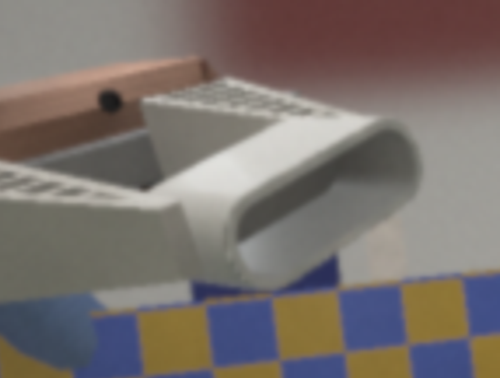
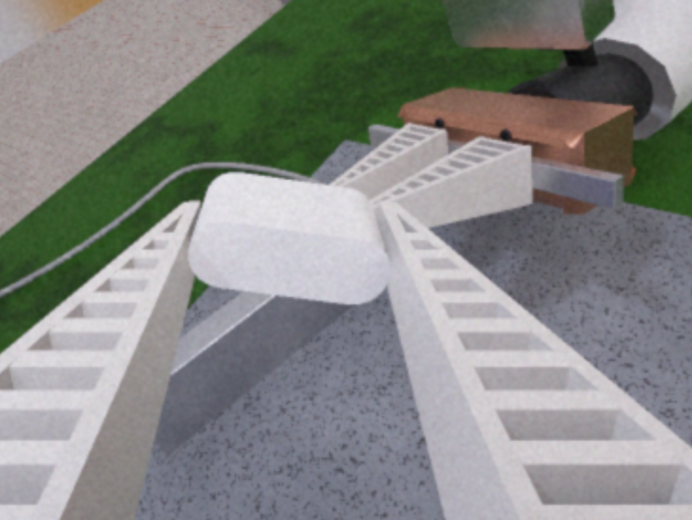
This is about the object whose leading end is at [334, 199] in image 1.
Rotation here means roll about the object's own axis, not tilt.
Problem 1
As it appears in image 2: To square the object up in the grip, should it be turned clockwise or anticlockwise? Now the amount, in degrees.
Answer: anticlockwise, 9°
